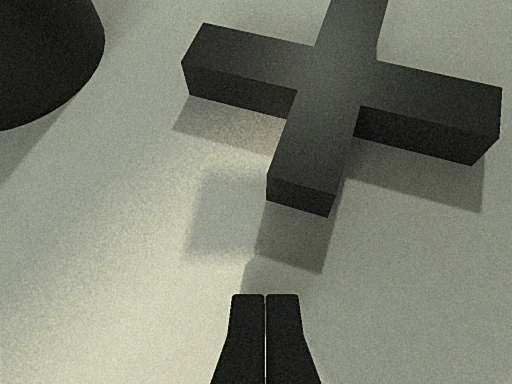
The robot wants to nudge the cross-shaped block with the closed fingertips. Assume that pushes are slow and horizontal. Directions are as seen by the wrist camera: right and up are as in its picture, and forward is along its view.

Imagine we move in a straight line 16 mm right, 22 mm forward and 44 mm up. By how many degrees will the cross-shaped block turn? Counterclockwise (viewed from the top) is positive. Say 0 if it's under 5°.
0

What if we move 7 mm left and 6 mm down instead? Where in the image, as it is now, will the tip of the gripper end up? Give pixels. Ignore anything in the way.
(241, 328)
